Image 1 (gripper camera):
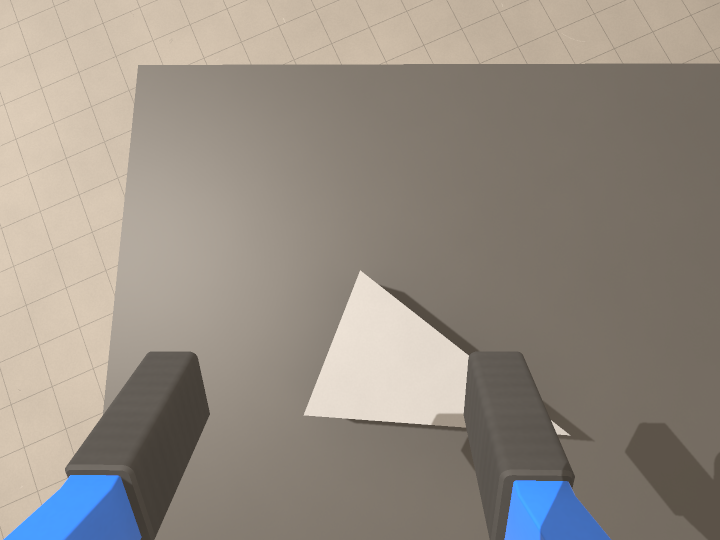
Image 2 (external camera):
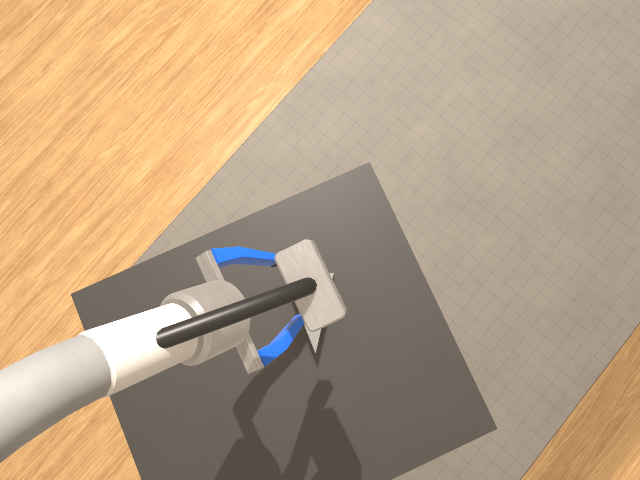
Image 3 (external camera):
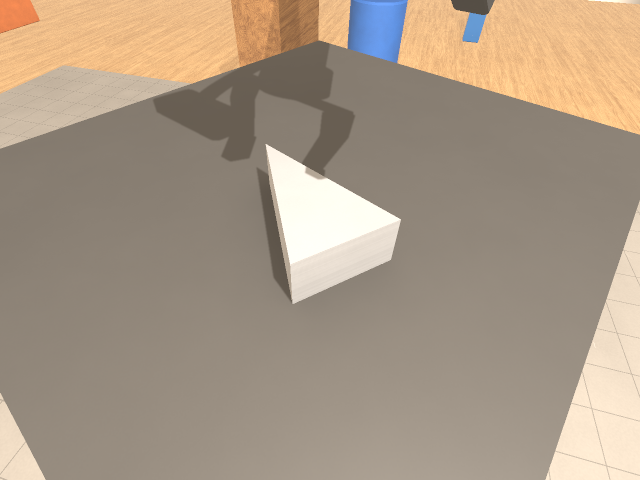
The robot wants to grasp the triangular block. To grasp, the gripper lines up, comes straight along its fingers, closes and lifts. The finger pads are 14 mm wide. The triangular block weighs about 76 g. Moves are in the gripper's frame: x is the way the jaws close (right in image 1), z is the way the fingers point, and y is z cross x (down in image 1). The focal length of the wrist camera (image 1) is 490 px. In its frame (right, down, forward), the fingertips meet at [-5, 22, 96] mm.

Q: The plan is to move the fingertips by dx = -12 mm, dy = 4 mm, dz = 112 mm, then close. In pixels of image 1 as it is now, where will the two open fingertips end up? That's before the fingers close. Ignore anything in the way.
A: [266, 212] and [392, 210]

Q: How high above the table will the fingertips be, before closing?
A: 30 mm

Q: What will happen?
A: The fingers miss it, and close on air.

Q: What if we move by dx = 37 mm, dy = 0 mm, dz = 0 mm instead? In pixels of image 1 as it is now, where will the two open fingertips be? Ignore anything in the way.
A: [391, 385] and [661, 386]

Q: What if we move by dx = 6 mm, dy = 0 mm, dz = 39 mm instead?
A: [274, 290] and [467, 289]

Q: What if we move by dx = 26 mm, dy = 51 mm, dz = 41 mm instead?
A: [356, 427] and [520, 428]

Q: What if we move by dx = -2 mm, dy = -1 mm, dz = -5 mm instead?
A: [184, 398] and [457, 400]

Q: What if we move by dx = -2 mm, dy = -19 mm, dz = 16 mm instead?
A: [202, 262] and [448, 260]

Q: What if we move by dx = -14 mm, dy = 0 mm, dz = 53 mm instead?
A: [215, 266] and [388, 265]

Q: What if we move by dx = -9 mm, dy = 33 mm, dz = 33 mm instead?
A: [229, 399] and [406, 400]
